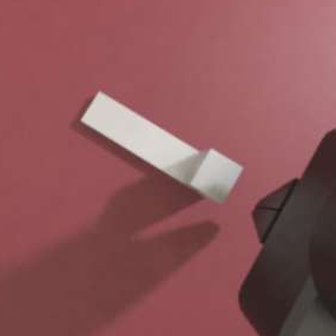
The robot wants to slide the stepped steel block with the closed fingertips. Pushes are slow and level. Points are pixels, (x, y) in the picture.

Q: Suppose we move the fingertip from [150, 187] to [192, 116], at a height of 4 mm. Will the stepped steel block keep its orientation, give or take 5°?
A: No.

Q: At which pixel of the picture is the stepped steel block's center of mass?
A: [180, 159]

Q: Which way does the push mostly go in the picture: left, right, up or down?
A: up
